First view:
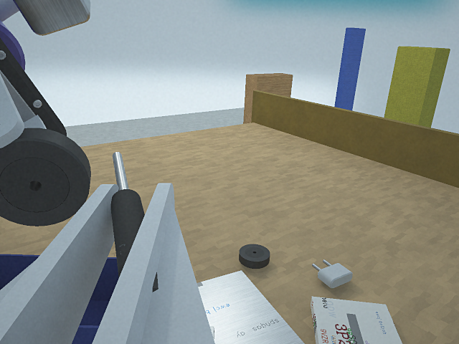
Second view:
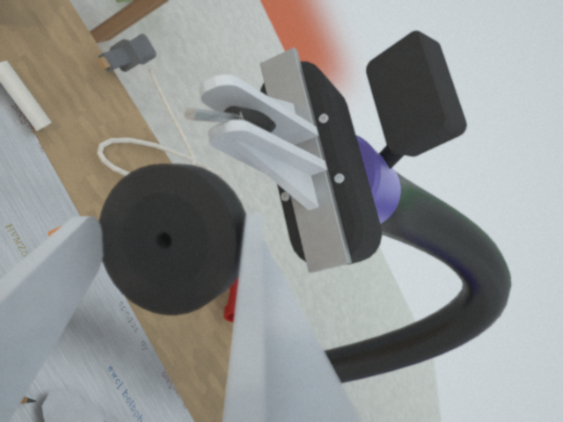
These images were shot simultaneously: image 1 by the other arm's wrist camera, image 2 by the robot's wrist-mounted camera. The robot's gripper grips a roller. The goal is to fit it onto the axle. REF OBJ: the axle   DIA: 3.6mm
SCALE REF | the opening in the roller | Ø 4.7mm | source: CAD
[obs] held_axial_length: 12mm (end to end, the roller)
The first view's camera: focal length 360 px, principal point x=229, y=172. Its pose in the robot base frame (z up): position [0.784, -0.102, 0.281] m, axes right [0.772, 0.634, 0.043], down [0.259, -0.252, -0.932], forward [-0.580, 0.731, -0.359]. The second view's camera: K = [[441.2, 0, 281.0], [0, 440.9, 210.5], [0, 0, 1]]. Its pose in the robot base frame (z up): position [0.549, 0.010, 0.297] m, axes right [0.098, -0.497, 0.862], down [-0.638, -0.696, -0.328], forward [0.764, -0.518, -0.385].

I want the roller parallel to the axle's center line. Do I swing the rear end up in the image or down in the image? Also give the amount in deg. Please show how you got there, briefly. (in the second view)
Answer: Leading end at x=184, y=234
10 mm back along its center line: x=167, y=239
If it were straight, that would be at x=167, y=242
The difference has a component of 2.5 px up in the image
At about 3.65 px/mm, that's 2.5 / 3.65 = 0.7 mm
Its rear end leans asin(0.7 / 10) = 4° that way, so its leading end points down in the image
Answer: down, 4°
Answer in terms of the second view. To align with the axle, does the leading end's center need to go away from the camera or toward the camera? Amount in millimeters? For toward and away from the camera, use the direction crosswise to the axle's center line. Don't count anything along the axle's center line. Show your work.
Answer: The second view: leading end at x=184, y=234, axle at x=190, y=113
The first view: leading end at x=35, y=185, axle at x=117, y=155
Let g be the gap along the axis, d the offset away from the second view's camera, and s the offset downward in the second view
s ≈ 34.3 mm
In the second view it looks -0.8 mm out along the axis: 0.44 g + 0.86 d - 0.26 s = -0.8
In the first view it looks -6.8 mm out along the axis: 0.41 g - 0.9 d - 0.11 s = -6.8
Solving: g = 6.3 mm, d = 6.2 mm
Answer: toward, 6.2 mm
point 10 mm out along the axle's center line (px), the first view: x=115, y=146
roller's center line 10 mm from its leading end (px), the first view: x=39, y=174
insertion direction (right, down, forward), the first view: [0.34, 0.44, -0.83]
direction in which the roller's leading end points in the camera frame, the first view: [0.27, 0.46, -0.84]
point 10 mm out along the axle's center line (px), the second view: x=173, y=111
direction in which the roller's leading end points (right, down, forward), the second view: [0.26, -0.09, 0.96]
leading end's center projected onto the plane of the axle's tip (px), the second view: x=193, y=230
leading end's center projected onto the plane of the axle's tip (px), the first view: x=33, y=193
